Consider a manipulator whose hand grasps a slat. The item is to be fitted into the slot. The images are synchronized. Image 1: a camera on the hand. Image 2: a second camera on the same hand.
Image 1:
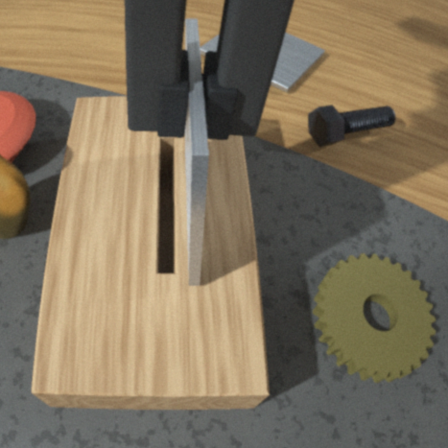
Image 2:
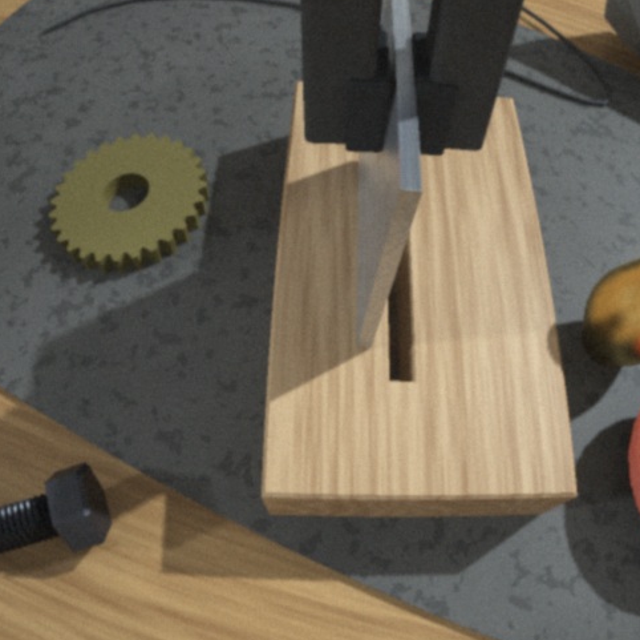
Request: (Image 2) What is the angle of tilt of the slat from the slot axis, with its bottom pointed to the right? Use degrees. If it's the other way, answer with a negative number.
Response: -3
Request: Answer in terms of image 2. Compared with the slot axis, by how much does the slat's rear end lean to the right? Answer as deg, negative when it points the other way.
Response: 3
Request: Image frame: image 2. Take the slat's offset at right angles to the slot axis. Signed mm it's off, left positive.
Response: 10 mm
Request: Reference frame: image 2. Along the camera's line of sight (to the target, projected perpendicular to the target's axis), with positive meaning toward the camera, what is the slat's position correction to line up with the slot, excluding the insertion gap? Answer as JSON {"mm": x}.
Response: {"mm": 5}
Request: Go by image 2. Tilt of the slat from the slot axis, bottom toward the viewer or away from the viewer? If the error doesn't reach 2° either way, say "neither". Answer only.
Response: neither
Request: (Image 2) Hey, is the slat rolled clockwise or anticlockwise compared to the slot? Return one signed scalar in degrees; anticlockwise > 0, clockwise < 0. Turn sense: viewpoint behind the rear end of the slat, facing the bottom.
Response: 0
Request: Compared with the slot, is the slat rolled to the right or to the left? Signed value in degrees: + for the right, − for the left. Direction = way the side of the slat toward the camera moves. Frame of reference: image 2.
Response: 0
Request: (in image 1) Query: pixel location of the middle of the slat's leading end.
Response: [191, 210]
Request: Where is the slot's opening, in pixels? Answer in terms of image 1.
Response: [166, 196]
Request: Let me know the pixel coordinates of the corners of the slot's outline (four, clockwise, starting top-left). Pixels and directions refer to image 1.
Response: [160, 136], [174, 137], [175, 272], [157, 272]
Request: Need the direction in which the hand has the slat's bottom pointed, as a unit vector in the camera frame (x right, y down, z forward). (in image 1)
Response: [0.01, 0.44, 0.90]
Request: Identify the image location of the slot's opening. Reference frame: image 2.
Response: [398, 266]
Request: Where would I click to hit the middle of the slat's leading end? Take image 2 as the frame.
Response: [364, 241]
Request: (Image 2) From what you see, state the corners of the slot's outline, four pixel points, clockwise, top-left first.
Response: [385, 174], [405, 175], [414, 381], [389, 380]
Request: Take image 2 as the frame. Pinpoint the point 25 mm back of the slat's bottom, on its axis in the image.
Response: [377, 180]
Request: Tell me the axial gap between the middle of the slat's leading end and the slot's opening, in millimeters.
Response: 1
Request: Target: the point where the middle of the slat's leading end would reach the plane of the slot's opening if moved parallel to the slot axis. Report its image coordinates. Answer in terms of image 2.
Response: [363, 243]
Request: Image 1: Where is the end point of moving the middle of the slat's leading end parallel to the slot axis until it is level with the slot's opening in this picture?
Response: [191, 212]
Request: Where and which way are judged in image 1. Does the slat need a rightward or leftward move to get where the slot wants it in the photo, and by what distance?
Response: Leftward, 9 mm
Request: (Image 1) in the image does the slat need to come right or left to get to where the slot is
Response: left
